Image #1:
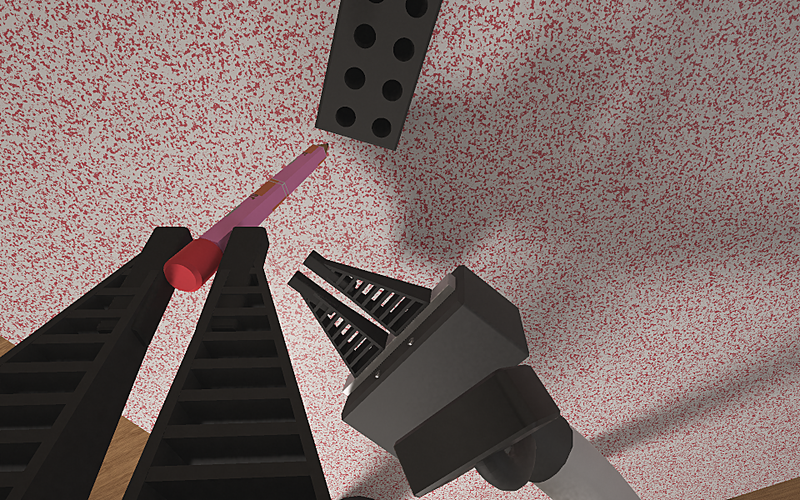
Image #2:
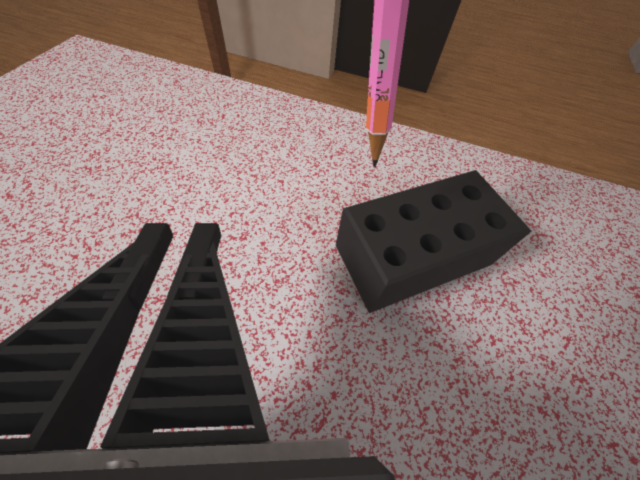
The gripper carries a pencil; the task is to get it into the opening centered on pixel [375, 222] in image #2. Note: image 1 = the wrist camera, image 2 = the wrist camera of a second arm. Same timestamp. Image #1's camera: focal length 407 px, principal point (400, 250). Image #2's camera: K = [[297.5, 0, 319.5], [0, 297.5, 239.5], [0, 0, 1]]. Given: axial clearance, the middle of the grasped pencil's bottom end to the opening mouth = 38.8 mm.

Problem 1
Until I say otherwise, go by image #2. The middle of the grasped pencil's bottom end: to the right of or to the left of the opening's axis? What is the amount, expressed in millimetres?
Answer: Left, 8.8 mm
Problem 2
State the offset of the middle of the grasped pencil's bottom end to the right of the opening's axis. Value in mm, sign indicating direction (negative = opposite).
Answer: -8.8
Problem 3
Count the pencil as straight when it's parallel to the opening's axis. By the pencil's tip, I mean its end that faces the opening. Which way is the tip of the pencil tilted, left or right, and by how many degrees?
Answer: Right, 9 degrees
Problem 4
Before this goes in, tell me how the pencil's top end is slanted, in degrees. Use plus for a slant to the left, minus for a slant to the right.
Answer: +9°
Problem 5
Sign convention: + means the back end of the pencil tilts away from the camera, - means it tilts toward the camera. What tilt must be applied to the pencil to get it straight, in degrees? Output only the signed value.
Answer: -7
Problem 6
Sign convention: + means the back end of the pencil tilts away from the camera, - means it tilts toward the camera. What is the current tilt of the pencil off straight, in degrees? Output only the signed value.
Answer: +7
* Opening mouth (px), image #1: (345, 117)
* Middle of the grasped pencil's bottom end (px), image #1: (327, 144)
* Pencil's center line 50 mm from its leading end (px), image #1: (292, 176)
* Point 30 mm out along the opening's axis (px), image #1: (342, 130)
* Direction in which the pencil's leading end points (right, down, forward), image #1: [0.14, -0.49, 0.86]
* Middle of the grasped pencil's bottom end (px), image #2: (374, 166)
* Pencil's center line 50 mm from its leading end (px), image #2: (388, 34)
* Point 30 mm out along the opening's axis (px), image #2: (388, 185)
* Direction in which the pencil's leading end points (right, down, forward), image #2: [0.05, 0.66, 0.75]
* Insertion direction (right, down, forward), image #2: [-0.06, 0.53, 0.84]
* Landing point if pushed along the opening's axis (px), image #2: (359, 218)
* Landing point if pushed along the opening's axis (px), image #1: (333, 125)
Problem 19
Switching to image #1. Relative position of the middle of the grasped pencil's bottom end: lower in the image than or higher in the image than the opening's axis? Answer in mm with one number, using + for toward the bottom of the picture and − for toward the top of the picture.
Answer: 5.0
